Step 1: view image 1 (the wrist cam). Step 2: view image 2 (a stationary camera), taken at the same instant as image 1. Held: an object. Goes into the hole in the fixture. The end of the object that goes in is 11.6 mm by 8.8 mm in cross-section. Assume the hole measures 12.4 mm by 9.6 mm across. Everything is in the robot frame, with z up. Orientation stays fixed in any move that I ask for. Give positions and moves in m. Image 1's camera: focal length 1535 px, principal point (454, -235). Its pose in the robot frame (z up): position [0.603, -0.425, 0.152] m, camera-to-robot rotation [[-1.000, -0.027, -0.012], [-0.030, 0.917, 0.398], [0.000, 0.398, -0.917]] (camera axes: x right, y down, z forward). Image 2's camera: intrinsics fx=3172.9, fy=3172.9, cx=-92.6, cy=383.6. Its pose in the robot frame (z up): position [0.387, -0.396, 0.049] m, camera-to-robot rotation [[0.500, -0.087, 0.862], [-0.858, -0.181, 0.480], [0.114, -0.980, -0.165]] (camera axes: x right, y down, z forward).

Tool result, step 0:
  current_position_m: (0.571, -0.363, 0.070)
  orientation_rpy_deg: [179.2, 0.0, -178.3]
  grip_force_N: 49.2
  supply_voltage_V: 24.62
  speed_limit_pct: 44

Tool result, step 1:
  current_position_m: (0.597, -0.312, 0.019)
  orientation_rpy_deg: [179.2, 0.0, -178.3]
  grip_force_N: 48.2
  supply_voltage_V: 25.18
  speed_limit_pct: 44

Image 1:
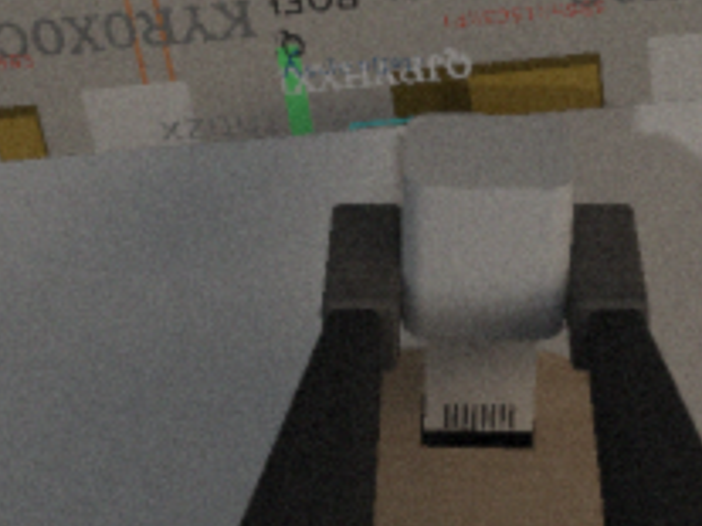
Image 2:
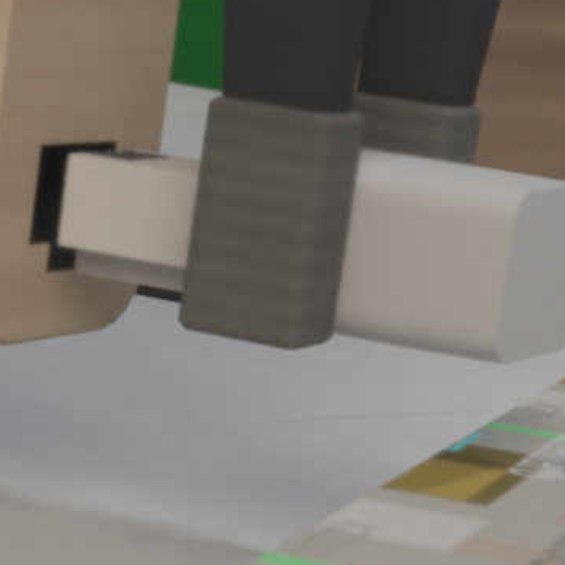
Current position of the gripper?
(0.597, -0.312, 0.019)
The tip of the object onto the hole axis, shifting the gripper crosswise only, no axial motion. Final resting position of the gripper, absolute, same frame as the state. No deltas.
(0.597, -0.312, 0.019)
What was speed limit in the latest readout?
44%
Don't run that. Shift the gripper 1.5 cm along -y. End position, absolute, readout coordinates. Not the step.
(0.597, -0.327, 0.019)
